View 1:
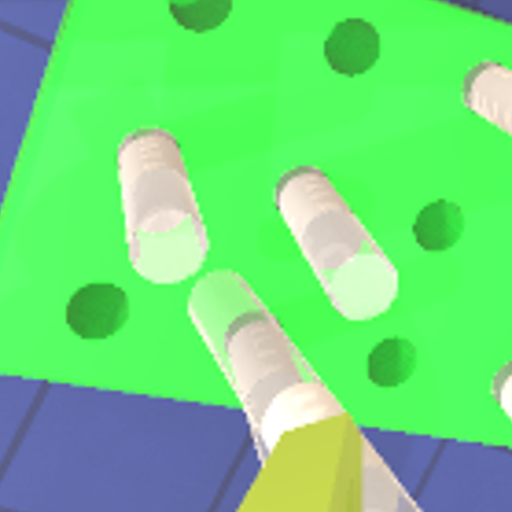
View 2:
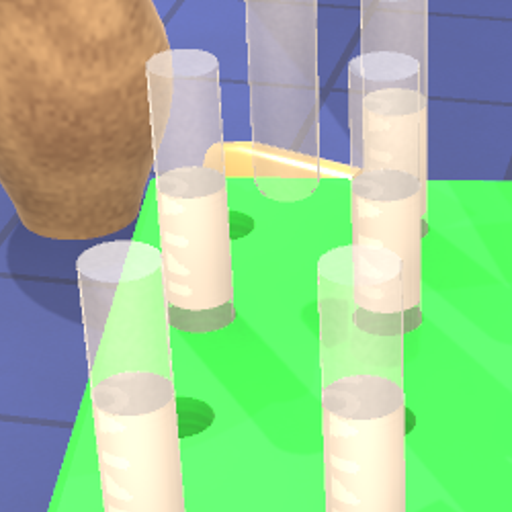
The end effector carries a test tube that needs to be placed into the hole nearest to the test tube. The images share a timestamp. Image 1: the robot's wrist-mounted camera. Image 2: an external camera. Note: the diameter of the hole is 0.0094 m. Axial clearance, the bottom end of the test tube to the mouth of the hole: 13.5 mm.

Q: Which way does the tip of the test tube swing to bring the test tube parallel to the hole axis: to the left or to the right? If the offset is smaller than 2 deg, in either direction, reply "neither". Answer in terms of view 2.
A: neither

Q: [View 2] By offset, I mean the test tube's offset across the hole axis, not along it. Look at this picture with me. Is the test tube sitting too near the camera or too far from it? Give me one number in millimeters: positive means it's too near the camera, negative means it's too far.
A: +14.5 mm

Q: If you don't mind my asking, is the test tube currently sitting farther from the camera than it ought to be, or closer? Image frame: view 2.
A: closer

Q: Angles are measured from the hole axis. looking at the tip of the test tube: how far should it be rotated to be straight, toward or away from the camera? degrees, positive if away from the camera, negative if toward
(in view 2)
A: -9.2°

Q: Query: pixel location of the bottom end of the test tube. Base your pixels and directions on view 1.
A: [216, 297]

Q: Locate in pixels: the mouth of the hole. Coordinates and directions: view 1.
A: [98, 311]

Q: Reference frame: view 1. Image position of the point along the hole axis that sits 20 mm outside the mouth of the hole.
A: [100, 378]

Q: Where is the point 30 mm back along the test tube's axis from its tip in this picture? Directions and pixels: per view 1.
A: [292, 408]

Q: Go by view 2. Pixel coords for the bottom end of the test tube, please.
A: [287, 184]

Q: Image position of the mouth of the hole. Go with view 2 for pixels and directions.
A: [222, 225]

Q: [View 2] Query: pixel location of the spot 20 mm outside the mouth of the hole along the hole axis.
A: [213, 95]

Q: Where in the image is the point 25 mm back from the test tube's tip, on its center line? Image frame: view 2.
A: [281, 20]

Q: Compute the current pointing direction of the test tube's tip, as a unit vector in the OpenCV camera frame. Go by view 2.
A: [-0.03, 0.71, 0.70]

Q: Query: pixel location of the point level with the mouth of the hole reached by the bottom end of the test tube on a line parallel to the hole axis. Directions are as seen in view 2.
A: [291, 272]

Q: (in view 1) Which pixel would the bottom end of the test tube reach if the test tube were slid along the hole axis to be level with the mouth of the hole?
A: [205, 260]

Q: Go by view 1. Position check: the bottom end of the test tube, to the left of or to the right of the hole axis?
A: right

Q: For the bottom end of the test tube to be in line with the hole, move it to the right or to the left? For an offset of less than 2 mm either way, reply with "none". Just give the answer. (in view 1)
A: left
